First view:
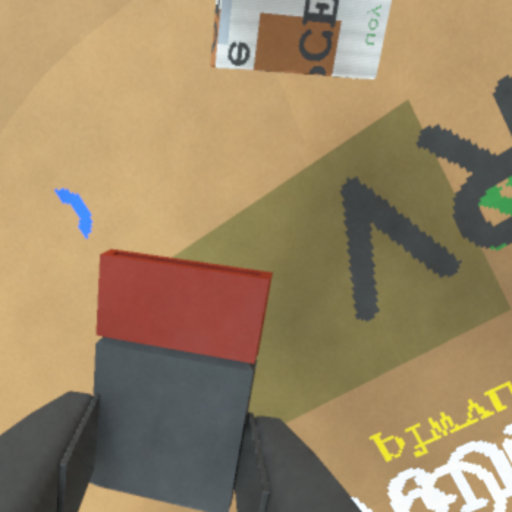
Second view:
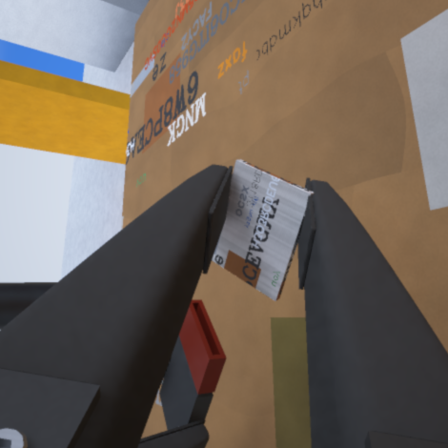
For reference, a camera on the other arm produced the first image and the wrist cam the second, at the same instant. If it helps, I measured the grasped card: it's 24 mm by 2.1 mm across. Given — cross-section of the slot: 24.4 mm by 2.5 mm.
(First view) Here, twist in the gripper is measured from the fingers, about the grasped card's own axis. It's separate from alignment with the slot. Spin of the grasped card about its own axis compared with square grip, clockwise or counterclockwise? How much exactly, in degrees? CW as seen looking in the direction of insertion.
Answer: 31° clockwise
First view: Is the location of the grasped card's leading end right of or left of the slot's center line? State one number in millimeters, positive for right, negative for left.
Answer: +12.1
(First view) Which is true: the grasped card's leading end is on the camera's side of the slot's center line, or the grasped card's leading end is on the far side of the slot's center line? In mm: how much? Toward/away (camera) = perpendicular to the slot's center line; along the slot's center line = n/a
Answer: 1.4 mm to the camera's side
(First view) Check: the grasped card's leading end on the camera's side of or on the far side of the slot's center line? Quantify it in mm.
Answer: 1.4 mm to the camera's side
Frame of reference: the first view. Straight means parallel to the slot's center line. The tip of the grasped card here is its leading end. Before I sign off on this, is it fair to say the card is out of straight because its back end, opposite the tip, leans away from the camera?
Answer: No
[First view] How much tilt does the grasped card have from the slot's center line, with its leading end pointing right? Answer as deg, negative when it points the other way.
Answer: +1
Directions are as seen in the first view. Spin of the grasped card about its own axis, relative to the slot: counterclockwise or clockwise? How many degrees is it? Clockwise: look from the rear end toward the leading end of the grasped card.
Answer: 31° counterclockwise
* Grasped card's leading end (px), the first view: (294, 73)
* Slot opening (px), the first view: (185, 263)
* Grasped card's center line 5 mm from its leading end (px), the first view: (301, 30)
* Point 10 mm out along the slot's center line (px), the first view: (193, 198)
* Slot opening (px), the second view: (205, 326)
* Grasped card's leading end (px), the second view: (243, 278)
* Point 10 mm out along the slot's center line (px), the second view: (213, 301)
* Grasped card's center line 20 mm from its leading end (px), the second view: (261, 216)
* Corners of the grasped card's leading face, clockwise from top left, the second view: (210, 259), (214, 258), (279, 299), (275, 301)
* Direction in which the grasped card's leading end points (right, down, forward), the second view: [-0.26, 0.92, 0.28]
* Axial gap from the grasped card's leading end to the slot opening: 27.7 mm
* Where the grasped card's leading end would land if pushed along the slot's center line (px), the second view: (217, 354)
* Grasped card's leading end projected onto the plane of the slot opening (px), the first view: (261, 274)
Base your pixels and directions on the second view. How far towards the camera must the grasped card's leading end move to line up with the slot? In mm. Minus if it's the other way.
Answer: -10.3
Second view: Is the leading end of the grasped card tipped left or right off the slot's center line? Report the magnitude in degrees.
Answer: 2° right
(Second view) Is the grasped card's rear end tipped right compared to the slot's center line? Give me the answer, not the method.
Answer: No
